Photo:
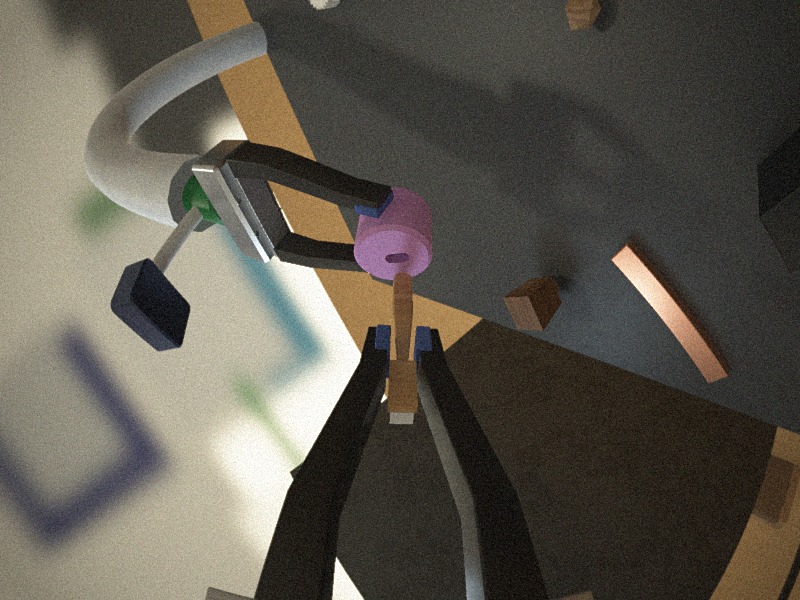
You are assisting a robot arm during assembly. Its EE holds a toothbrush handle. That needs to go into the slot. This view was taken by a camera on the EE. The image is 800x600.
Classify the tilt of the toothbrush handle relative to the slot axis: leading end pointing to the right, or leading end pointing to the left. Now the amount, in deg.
1° left
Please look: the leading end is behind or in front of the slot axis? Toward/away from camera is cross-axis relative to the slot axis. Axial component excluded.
Behind
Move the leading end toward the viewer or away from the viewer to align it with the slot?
Toward
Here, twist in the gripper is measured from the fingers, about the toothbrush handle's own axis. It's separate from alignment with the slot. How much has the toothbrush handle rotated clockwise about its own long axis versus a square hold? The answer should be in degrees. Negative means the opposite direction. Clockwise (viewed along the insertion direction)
0
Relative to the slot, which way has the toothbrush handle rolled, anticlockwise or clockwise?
Clockwise
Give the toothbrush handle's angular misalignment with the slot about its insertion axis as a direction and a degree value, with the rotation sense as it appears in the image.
clockwise 13 deg
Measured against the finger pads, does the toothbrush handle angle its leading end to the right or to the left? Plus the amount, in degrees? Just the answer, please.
0°
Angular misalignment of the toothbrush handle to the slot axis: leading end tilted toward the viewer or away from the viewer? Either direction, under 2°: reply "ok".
Away
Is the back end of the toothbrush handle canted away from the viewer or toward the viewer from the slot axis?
Toward
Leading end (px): (402, 274)
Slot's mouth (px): (397, 258)
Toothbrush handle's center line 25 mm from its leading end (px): (402, 297)
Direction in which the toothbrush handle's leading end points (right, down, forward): [0.01, -0.56, 0.83]
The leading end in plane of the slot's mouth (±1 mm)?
Yes
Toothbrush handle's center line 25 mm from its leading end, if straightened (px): (401, 308)
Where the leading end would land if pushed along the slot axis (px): (402, 273)
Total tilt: 19°
